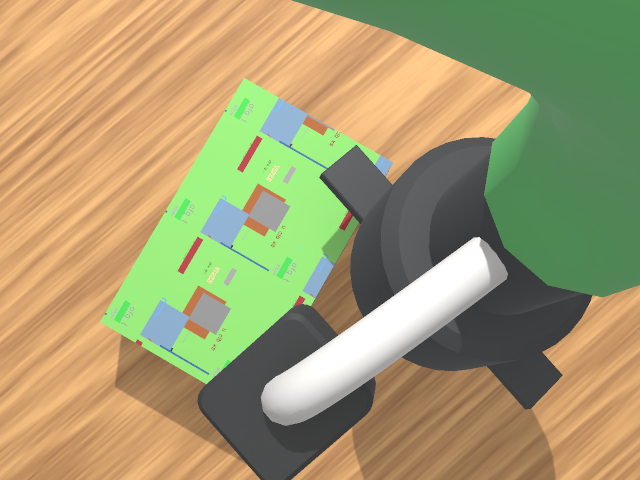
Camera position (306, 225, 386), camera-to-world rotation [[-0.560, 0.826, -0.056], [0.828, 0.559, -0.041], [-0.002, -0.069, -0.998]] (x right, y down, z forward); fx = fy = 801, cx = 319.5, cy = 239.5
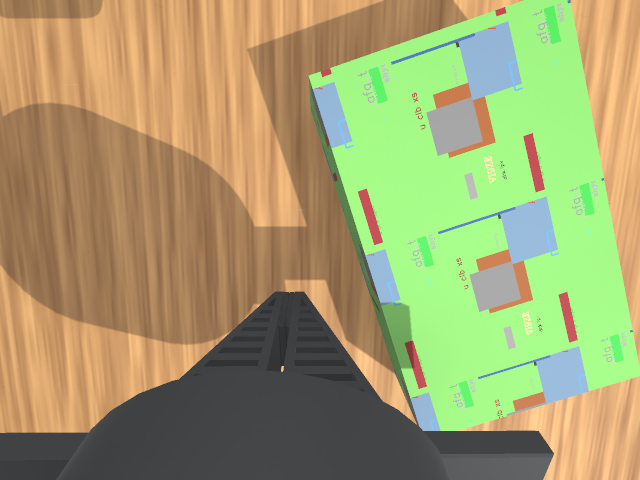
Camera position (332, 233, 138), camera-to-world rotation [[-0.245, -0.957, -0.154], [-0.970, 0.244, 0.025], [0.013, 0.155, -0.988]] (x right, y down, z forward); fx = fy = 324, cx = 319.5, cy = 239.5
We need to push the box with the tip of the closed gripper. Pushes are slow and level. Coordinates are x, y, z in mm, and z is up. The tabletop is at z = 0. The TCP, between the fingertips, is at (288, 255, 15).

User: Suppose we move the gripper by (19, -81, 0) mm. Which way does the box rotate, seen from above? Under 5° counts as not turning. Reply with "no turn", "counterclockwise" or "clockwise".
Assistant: no turn

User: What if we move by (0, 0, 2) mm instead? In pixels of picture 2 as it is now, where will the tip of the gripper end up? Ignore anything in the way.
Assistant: (289, 312)

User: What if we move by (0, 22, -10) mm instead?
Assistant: (242, 314)
